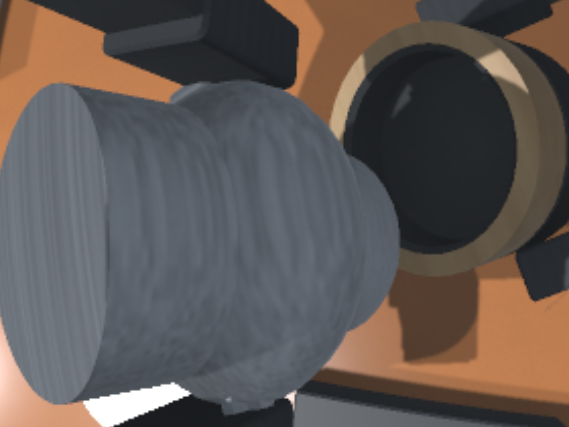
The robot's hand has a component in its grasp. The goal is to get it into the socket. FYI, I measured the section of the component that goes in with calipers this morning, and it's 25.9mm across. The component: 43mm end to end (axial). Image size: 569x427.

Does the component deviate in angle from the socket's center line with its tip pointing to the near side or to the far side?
far side
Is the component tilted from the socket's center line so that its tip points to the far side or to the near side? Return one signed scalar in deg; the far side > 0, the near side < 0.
5.6
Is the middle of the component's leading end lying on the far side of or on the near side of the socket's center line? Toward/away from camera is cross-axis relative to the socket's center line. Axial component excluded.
far side
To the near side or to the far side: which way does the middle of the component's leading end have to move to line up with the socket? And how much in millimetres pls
near side, 10.6 mm
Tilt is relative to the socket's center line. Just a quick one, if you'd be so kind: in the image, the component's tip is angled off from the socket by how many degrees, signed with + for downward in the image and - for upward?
+8.4°
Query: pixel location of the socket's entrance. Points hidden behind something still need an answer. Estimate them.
(421, 149)
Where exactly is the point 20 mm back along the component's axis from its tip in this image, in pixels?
(219, 243)
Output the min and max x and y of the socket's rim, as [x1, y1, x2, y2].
[347, 50, 510, 247]
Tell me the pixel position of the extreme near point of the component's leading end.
(399, 237)
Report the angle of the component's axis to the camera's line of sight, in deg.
39.9°
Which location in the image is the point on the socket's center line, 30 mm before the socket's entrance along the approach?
(258, 158)
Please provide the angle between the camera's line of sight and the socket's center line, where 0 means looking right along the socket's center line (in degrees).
35.5°
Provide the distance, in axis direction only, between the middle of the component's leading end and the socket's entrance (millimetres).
11.0 mm
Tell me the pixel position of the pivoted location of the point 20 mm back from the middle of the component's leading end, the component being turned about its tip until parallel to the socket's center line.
(212, 269)
